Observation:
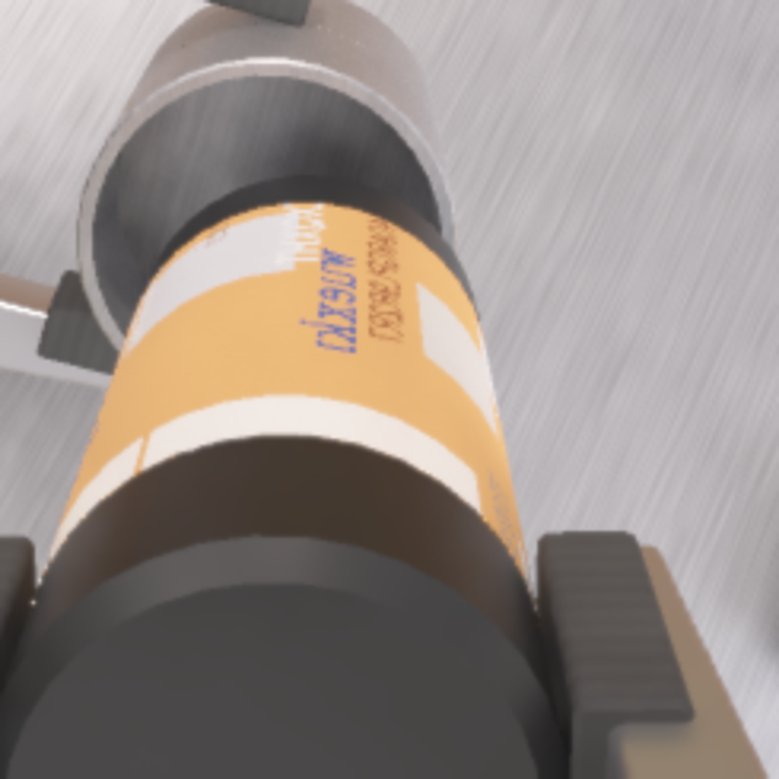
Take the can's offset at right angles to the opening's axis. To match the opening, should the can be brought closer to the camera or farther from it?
Closer

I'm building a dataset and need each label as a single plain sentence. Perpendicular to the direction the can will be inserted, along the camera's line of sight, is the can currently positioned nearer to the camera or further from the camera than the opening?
It is positioned further from the camera.

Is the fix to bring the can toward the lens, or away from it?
Toward the lens, 8.0 mm.

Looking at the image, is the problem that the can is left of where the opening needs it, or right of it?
It's right of it.

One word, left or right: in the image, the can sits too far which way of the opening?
right
